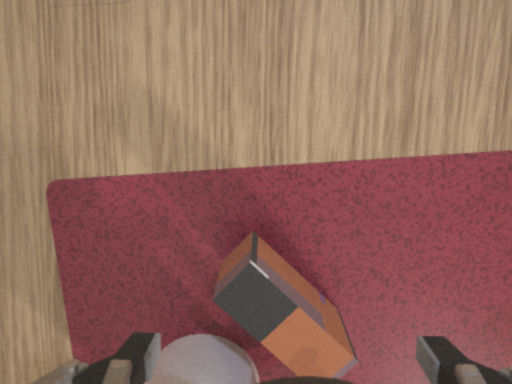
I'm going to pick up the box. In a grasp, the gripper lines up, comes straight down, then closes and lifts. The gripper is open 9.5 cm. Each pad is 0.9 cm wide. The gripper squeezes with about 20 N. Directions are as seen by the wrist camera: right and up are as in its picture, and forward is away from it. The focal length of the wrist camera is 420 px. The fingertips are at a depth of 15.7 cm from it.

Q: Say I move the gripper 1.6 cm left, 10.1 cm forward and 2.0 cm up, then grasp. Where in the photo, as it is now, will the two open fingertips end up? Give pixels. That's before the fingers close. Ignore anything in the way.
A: (171, 252) and (326, 254)

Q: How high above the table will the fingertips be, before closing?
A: 4.3 cm

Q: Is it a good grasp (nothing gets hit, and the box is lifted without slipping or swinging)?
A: No.

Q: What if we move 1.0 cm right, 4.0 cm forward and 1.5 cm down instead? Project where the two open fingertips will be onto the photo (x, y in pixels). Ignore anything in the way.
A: (201, 344) and (404, 347)

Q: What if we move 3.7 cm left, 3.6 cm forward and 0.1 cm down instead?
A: (98, 317) and (305, 320)

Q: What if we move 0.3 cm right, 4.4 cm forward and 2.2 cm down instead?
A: (189, 356) and (387, 359)

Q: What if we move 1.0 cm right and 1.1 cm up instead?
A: (188, 314) and (443, 317)

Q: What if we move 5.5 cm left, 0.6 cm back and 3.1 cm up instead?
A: (3, 262) and (267, 265)
